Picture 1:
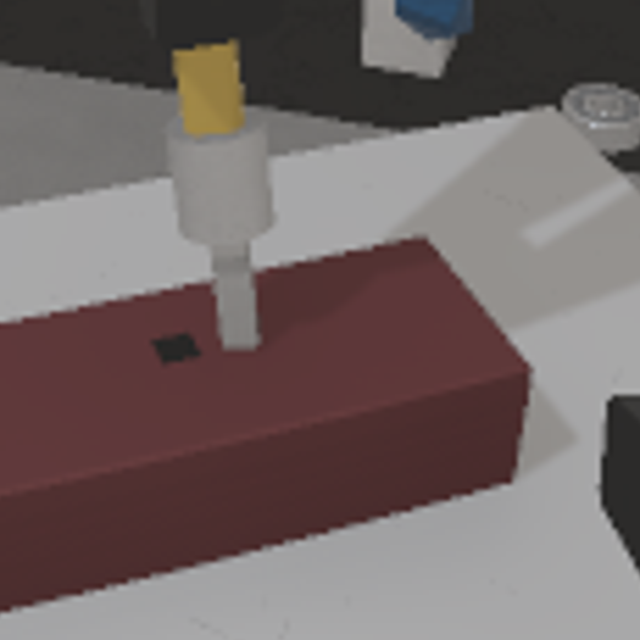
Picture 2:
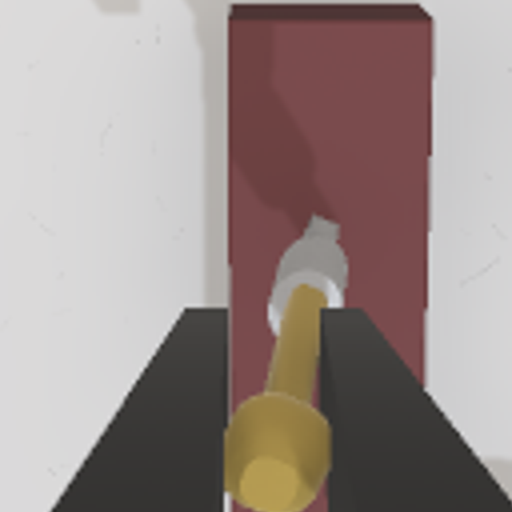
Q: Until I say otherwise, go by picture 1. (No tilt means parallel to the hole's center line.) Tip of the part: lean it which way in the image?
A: Left

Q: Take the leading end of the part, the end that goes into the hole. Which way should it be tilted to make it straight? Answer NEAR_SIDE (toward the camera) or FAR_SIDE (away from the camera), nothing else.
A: FAR_SIDE

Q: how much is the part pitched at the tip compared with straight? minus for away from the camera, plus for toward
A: +5°

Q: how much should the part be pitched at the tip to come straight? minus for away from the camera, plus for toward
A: -5°

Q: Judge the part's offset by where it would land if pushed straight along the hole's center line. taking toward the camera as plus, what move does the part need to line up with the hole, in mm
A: +1.1 mm

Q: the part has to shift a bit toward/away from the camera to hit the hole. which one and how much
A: toward, 1.1 mm

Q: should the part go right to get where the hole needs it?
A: no

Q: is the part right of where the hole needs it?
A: yes

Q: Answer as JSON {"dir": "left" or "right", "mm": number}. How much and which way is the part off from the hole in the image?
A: {"dir": "right", "mm": 6.5}
